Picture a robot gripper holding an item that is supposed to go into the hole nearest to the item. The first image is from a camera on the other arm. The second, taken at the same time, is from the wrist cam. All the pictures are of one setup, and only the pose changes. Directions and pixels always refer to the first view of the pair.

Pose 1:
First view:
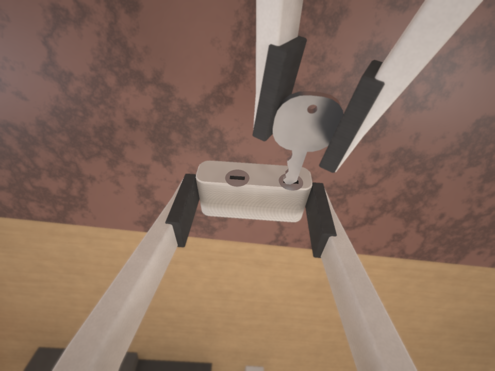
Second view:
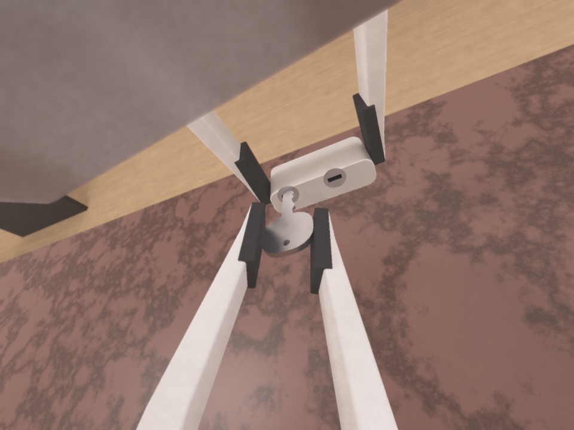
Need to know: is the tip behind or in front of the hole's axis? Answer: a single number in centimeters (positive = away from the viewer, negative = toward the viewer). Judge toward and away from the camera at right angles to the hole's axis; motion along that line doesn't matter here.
-0.3
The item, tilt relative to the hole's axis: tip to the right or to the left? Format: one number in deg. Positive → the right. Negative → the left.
-3
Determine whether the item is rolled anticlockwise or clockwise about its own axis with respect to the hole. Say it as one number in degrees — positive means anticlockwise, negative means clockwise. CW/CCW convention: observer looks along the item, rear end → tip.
-1

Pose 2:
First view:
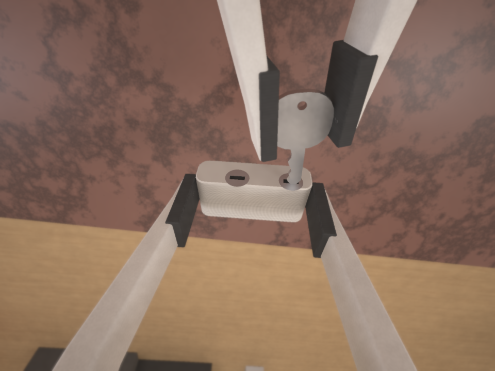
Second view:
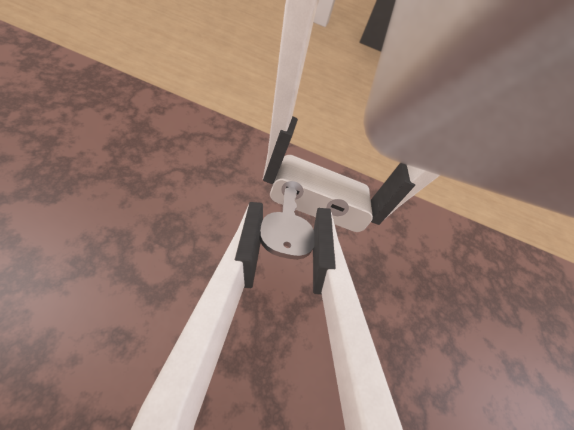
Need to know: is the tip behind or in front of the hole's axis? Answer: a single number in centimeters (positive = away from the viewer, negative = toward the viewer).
-0.1
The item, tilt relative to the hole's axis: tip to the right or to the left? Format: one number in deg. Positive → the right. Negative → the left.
5
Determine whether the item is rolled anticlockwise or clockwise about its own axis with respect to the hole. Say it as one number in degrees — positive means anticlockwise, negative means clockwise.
4
